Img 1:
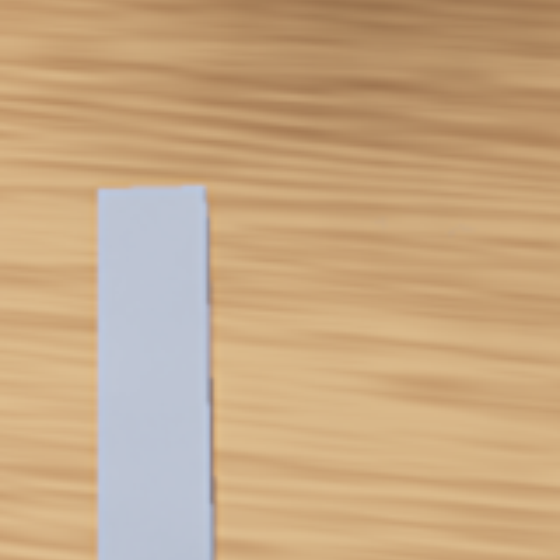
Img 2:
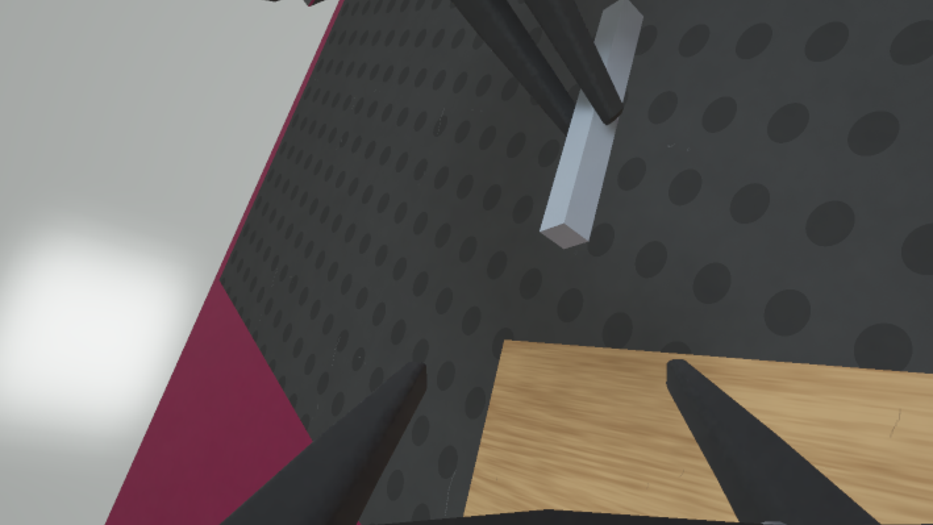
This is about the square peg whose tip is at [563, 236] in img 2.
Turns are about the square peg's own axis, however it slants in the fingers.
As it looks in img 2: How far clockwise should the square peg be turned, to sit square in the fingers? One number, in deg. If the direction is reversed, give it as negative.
-4

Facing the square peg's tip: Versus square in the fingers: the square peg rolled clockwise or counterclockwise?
clockwise

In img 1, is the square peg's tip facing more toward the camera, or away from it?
away
